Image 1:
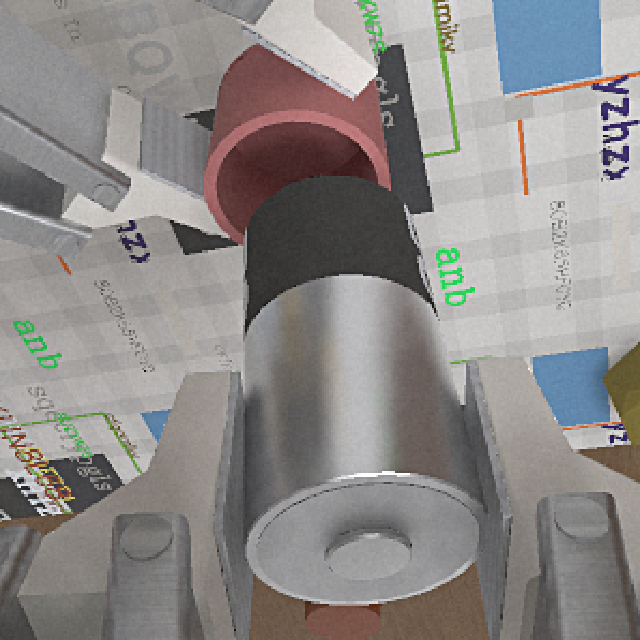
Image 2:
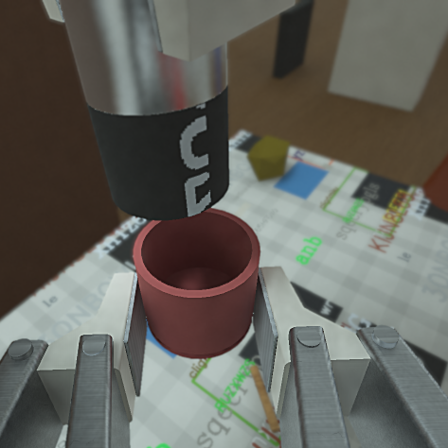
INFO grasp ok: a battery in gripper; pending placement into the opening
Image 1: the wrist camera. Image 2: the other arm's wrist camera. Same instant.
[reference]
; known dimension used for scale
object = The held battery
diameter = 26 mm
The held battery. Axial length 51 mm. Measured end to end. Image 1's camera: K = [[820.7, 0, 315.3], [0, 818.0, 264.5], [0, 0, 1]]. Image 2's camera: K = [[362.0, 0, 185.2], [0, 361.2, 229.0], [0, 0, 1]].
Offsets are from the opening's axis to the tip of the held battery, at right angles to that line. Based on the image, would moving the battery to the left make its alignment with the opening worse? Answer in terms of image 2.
Yes

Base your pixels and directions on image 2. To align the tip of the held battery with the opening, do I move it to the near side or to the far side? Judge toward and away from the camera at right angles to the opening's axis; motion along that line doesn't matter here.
near side

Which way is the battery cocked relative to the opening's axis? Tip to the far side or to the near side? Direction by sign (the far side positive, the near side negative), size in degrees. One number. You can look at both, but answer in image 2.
-3

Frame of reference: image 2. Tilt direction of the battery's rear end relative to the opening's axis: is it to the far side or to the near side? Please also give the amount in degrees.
far side, 3 degrees

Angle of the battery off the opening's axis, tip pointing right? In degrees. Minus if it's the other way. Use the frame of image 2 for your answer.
2

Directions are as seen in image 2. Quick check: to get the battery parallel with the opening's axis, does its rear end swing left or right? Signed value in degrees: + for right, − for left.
2
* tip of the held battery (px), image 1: (329, 244)
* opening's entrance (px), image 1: (297, 191)
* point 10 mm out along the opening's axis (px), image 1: (296, 228)
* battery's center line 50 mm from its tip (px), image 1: (368, 548)
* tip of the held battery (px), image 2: (170, 185)
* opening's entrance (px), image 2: (196, 246)
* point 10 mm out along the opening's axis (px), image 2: (194, 215)
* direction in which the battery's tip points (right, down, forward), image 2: [0.09, 0.77, 0.64]
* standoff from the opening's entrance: 16.9 mm
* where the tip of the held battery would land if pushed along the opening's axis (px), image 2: (175, 240)
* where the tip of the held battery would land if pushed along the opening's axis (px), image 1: (327, 178)

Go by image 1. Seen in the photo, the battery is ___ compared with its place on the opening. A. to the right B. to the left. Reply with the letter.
A

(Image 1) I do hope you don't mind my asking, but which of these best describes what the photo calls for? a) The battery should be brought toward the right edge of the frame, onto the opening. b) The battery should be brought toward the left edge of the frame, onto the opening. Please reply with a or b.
b
